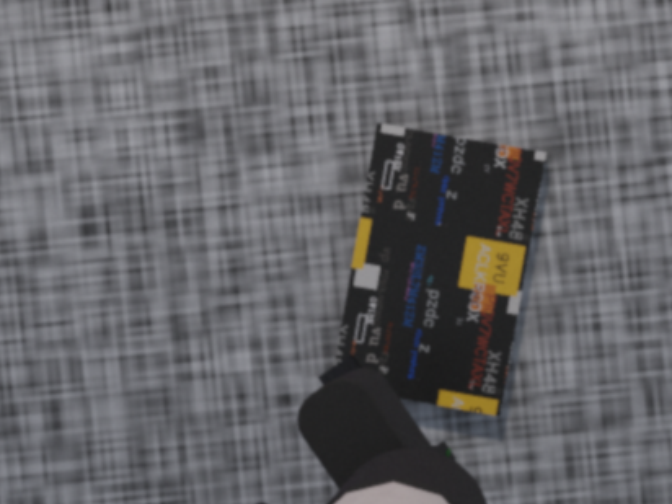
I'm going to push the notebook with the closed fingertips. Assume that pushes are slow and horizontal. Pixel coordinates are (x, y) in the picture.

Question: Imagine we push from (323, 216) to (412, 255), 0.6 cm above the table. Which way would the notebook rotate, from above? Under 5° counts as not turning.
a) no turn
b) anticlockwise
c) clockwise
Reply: a

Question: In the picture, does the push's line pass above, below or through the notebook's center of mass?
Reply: Through it

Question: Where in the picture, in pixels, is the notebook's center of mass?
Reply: (439, 269)

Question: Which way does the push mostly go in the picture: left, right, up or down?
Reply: right
